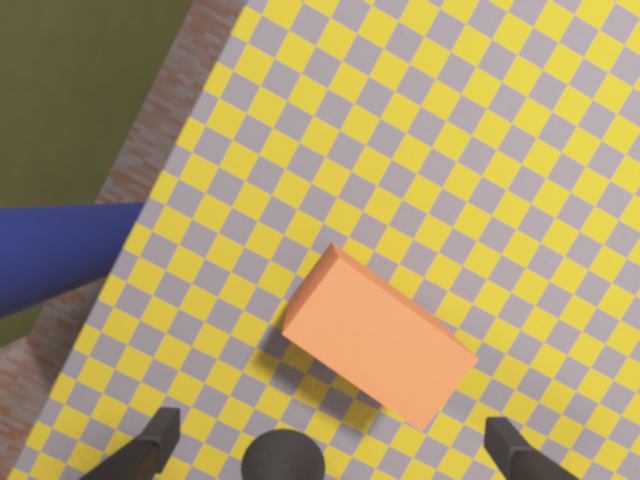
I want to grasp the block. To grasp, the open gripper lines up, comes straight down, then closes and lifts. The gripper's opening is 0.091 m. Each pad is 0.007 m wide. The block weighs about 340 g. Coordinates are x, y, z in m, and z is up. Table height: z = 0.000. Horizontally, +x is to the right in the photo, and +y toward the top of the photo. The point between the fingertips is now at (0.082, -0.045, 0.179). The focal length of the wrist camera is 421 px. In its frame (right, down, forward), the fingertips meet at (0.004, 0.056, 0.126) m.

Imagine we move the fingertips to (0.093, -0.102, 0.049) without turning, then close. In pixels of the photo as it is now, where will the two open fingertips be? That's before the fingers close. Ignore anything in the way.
(265, 397) and (411, 402)

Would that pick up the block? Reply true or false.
false
